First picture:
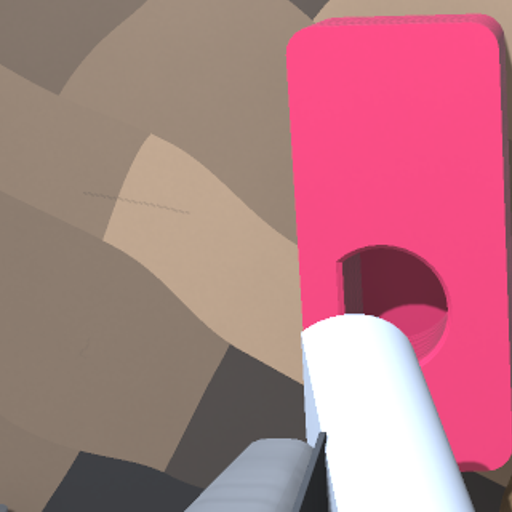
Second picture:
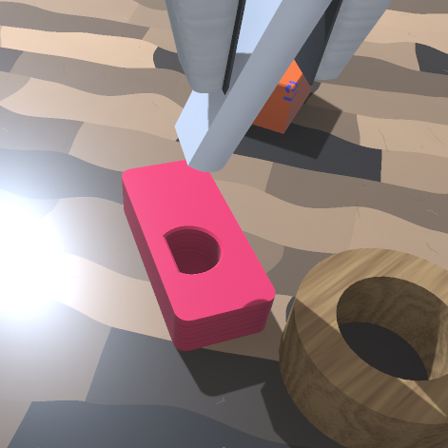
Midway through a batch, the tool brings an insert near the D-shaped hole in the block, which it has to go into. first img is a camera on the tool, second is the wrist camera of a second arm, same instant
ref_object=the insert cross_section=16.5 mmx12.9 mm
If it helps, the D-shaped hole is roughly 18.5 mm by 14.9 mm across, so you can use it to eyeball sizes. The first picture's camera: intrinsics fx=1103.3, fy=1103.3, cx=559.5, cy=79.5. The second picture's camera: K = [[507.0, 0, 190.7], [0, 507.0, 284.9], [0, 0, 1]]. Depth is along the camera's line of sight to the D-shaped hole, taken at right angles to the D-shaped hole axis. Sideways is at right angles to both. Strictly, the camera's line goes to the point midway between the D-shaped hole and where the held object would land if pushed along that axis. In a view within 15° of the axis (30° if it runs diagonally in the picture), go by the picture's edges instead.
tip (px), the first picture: (346, 379)
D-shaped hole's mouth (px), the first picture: (383, 311)
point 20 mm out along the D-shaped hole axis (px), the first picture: (357, 367)
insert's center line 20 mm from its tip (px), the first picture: (374, 490)
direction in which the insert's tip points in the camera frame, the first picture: [-0.32, -0.30, 0.90]
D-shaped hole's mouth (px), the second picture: (190, 249)
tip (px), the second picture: (197, 147)
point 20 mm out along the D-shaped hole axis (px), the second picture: (194, 197)
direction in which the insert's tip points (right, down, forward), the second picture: [-0.41, 0.52, 0.75]
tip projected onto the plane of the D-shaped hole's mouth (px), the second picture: (190, 239)
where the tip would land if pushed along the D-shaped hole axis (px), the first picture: (391, 284)
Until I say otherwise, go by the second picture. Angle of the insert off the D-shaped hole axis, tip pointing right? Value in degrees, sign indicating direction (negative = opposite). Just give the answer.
-21
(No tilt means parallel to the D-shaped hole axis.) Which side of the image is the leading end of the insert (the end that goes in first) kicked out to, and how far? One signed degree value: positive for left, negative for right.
21°
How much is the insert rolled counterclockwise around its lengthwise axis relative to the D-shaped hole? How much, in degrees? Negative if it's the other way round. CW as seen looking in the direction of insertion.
-2
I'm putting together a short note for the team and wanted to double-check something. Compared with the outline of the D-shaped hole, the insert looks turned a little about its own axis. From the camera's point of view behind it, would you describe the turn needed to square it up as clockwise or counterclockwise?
Counterclockwise
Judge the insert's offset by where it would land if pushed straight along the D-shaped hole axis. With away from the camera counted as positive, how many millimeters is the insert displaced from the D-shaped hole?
4.2 mm
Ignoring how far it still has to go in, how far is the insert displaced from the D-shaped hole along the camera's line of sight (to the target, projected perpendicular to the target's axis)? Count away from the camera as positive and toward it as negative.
+4.2 mm
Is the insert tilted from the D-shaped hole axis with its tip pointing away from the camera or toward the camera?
away
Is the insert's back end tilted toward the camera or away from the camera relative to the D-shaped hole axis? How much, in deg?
toward, 3°
